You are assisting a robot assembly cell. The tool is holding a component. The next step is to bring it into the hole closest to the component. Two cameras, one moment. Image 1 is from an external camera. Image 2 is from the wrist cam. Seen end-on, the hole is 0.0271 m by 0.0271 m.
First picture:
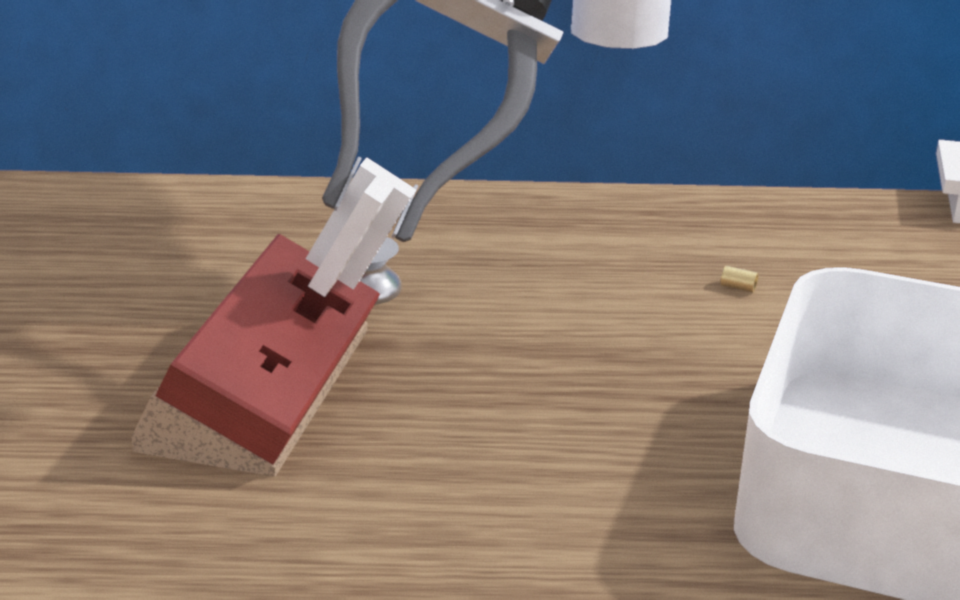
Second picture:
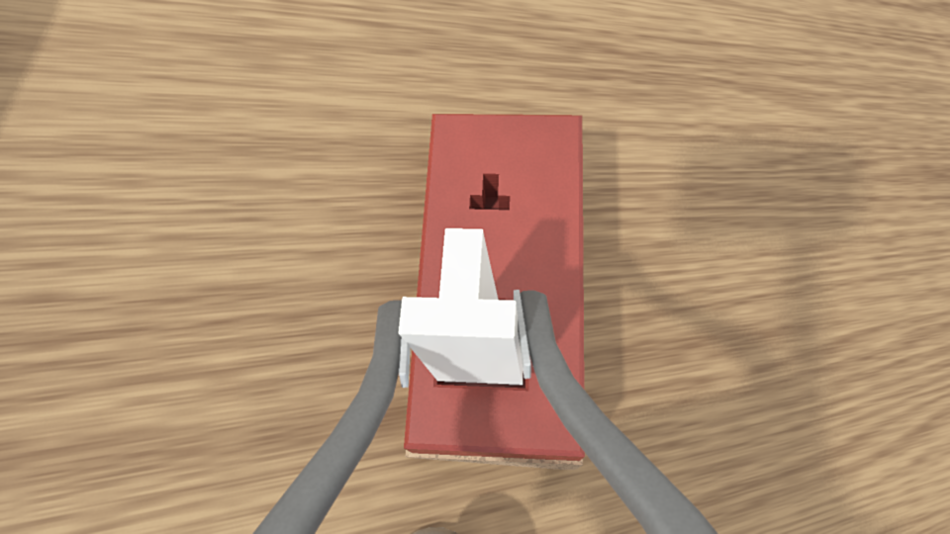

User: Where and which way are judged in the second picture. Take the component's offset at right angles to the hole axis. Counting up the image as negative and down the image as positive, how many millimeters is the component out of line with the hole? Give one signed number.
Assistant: +2 mm
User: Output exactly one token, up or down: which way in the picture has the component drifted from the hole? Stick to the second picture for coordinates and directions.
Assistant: down
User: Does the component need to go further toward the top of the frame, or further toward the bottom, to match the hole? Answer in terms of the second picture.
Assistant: Further toward the top
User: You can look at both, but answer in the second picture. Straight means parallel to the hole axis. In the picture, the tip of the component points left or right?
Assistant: right
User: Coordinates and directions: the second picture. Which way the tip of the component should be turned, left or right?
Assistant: It should be turned to the left.
